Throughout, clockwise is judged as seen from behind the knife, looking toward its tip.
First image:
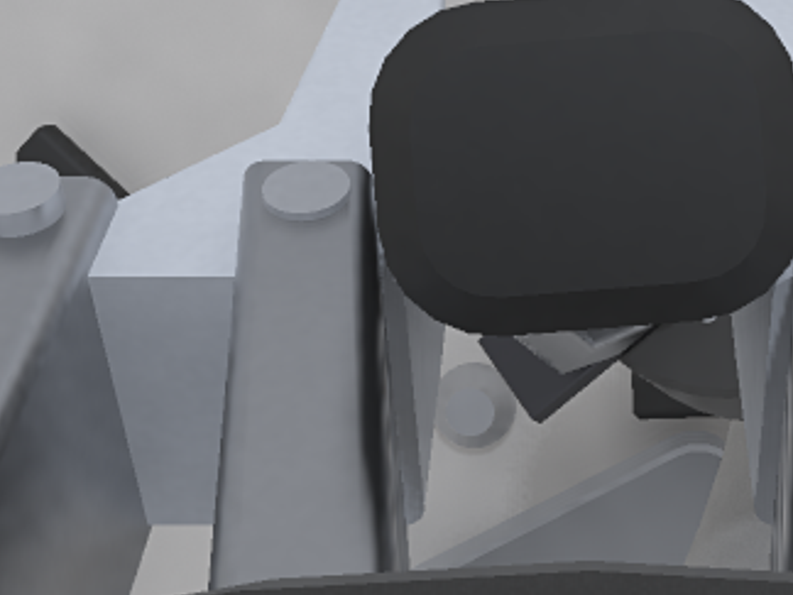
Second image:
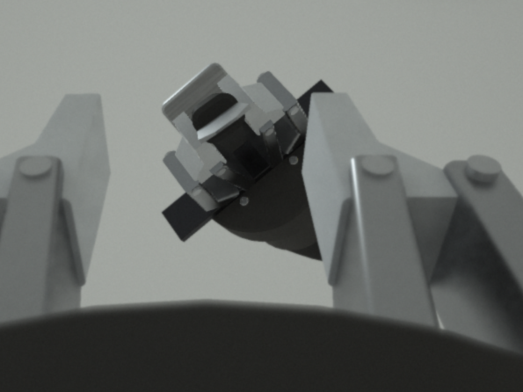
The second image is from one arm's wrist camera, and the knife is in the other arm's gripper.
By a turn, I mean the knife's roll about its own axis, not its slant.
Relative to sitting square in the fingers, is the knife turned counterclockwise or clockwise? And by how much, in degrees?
5° counterclockwise

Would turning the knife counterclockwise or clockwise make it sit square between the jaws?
clockwise

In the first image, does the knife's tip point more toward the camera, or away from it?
away
